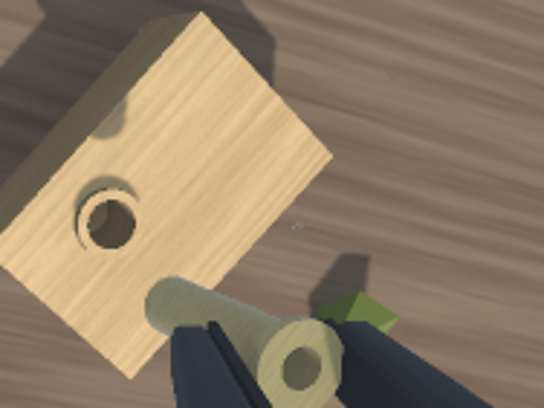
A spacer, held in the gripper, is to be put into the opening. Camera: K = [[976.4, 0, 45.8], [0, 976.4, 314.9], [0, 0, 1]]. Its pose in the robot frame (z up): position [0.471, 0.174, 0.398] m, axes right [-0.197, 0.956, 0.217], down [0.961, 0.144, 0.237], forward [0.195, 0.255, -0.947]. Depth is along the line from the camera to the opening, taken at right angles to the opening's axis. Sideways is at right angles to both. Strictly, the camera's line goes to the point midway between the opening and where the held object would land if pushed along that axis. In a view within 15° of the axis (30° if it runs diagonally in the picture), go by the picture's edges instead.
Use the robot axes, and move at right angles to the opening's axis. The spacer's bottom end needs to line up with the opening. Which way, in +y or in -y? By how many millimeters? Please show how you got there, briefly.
Move down in the image ≈ -6.0 mm, along [0.94, -0.34, 0.00]
Move away from the camera ≈ -4.0 mm, along [0.34, 0.94, 0.00]
y: -6.0 × -0.34 + -4.0 × 0.94 = -1.7 mm
=> 1.7 mm -y
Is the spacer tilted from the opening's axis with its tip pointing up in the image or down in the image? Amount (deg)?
4 degrees down
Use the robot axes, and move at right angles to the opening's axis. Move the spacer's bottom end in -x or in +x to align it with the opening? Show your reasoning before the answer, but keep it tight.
Move down in the image ≈ -6.0 mm, along [0.94, -0.34, 0.00]
Move away from the camera ≈ -4.0 mm, along [0.34, 0.94, 0.00]
x: -6.0 × 0.94 + -4.0 × 0.34 = -7.0 mm
=> -x
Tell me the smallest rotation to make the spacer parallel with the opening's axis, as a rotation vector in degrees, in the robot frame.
[6, 2, 0]
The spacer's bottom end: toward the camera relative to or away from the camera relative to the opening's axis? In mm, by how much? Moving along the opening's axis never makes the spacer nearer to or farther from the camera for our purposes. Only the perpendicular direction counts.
4.0 mm away
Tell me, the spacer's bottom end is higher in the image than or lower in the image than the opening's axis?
Lower
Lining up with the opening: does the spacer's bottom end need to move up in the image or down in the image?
Up
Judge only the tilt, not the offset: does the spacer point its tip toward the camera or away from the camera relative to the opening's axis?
Toward
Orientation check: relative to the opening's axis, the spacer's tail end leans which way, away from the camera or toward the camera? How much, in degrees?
5 degrees away
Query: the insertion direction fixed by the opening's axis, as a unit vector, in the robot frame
[0.00, 0.00, -1.00]
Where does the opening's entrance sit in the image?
(111, 224)
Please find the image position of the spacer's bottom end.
(170, 304)
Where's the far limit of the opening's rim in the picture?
(131, 236)
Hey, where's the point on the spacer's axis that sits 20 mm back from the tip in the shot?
(239, 338)
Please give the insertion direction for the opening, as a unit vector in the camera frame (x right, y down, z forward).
[-0.22, -0.24, 0.95]
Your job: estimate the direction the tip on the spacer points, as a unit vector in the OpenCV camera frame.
[-0.32, -0.22, 0.92]
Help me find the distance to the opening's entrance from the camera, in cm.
17.0 cm
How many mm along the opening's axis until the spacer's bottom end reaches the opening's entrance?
30.1 mm
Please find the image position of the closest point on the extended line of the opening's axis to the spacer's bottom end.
(170, 255)
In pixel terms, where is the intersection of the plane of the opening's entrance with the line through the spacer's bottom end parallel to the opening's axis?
(112, 265)
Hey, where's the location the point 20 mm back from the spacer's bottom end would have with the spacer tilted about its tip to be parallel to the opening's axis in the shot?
(224, 340)
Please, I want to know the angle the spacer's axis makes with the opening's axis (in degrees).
6
